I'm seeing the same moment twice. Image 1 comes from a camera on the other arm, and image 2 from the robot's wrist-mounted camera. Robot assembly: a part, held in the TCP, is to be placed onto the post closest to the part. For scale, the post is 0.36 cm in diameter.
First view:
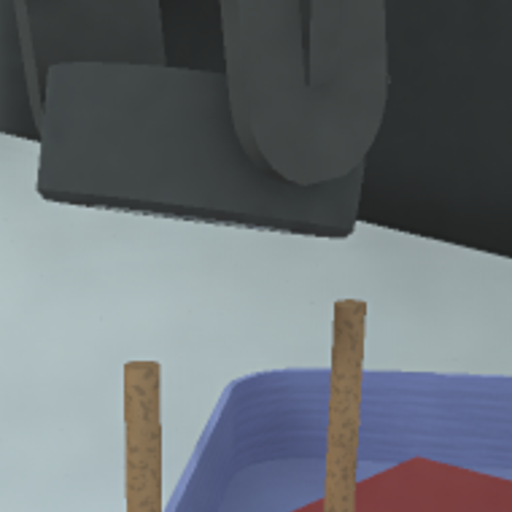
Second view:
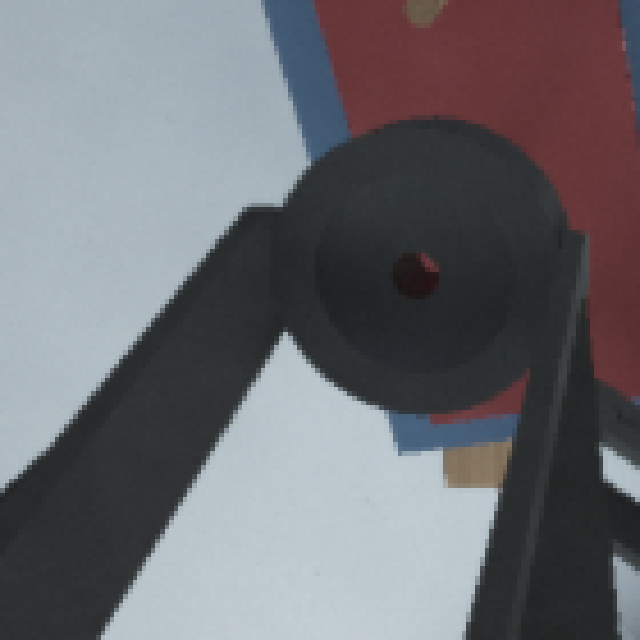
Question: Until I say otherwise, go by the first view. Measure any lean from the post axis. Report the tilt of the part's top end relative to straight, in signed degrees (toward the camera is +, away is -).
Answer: -11°
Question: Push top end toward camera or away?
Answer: toward
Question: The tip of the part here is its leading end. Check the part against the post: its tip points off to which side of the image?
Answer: Left
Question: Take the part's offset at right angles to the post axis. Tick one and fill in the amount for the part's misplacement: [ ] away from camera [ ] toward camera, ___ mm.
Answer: Away from camera, 8.0 mm
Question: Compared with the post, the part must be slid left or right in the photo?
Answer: Left
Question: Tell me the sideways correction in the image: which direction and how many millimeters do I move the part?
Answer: Left, 5.2 mm
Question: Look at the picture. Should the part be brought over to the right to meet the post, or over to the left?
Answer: left
